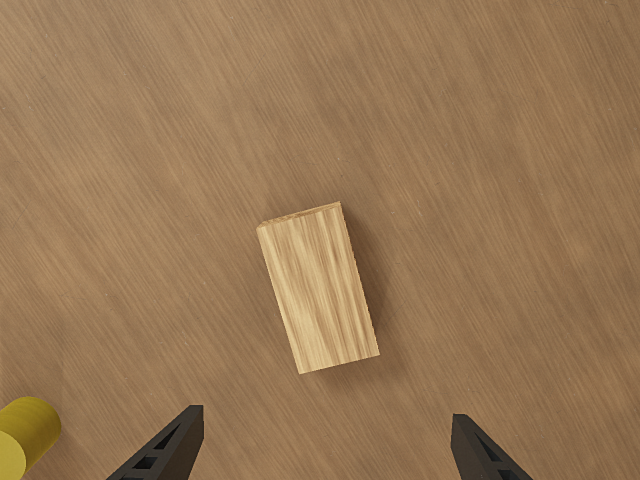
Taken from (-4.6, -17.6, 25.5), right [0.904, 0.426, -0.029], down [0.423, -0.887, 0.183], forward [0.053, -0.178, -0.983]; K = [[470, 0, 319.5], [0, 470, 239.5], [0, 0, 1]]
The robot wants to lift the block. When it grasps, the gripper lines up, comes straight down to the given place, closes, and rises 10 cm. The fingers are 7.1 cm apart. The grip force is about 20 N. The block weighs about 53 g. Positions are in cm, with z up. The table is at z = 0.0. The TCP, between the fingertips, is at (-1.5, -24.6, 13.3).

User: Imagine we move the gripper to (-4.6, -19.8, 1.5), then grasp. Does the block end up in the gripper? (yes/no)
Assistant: no

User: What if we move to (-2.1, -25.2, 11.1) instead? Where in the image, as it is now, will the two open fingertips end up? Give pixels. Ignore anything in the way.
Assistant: (196, 393) and (410, 400)

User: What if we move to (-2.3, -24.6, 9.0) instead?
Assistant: (214, 349) and (404, 355)
